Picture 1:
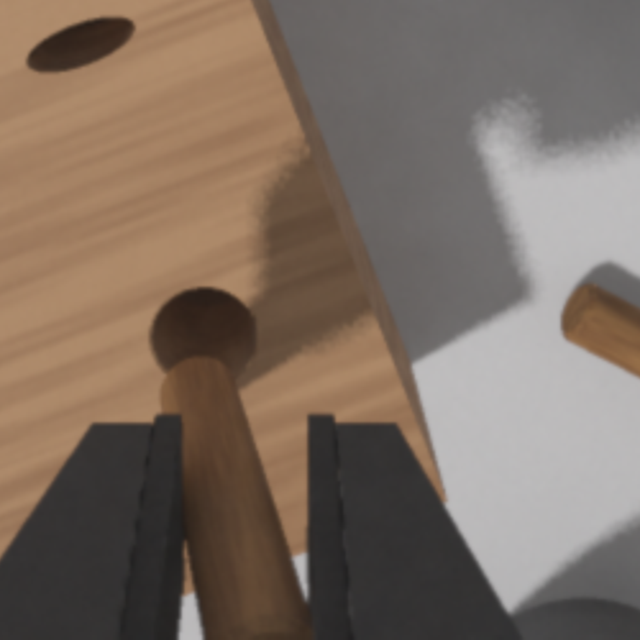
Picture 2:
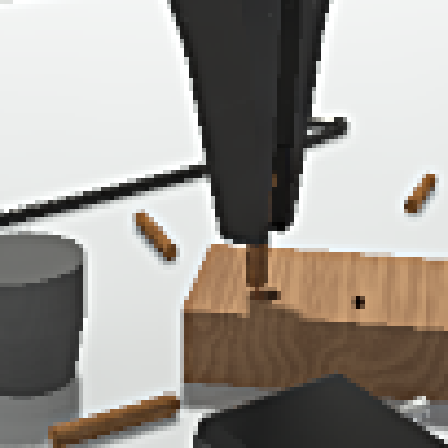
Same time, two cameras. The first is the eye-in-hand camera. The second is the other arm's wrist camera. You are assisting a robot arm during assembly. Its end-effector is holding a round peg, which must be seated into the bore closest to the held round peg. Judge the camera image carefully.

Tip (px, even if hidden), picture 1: (197, 391)
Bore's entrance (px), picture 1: (204, 337)
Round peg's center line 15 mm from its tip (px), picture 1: (226, 504)
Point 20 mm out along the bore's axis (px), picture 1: (196, 521)
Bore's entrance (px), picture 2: (265, 295)
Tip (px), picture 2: (256, 283)
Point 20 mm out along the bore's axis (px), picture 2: (267, 215)
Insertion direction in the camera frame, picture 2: [0.03, 0.89, 0.45]
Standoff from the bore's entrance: 2.1 mm
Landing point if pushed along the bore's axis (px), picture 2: (255, 291)
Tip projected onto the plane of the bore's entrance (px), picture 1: (198, 374)

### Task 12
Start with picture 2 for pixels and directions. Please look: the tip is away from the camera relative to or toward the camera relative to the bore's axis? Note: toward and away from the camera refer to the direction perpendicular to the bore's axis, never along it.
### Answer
Away

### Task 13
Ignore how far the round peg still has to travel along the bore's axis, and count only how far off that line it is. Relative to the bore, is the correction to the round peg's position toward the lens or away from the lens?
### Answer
Toward the lens

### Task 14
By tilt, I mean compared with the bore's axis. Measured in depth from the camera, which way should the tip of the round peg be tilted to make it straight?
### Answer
Toward the camera

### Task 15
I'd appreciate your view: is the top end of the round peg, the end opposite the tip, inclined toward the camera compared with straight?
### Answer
Yes
